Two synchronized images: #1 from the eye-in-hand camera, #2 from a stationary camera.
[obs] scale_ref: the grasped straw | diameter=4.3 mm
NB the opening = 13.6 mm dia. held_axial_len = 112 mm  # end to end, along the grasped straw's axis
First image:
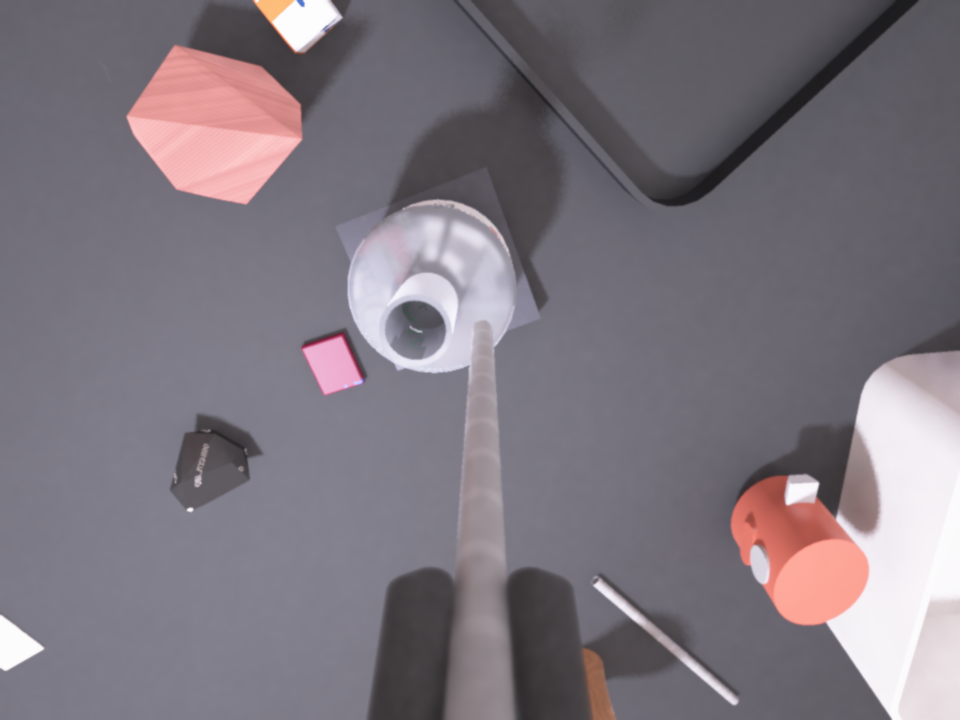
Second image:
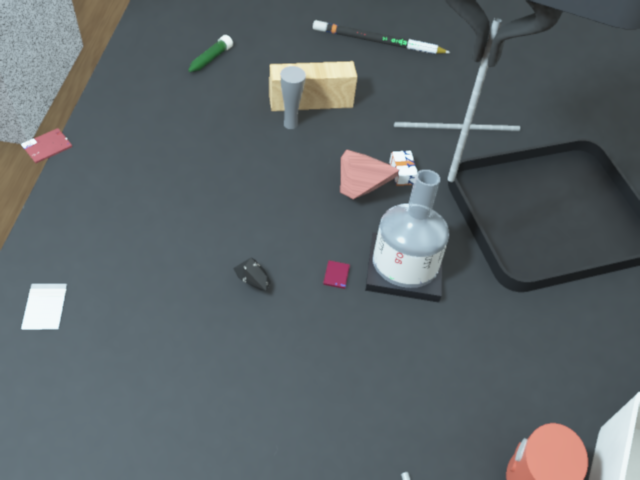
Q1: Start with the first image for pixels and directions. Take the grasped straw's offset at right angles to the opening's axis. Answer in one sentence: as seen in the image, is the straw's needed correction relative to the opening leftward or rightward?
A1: Its needed correction is leftward.

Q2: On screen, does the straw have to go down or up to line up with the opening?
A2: Down

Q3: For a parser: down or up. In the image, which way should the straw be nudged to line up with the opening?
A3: down

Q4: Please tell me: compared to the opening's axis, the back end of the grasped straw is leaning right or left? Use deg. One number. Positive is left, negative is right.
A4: 0

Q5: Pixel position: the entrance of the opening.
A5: (415, 330)

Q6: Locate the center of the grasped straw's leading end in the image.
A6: (482, 329)

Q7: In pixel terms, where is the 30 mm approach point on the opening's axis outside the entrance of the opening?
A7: (398, 371)

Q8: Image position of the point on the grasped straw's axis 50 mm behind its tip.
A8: (481, 415)

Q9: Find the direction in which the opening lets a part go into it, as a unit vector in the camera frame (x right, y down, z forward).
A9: [0.01, -0.28, 0.96]

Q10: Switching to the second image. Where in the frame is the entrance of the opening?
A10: (428, 177)

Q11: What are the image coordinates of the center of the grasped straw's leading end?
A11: (451, 179)

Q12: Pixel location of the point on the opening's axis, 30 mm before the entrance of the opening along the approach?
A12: (437, 141)

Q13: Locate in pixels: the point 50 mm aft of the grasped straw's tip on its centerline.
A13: (469, 115)

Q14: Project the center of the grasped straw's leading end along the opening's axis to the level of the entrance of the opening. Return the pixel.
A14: (449, 184)

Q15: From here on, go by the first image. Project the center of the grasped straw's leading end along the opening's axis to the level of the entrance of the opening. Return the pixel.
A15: (482, 324)
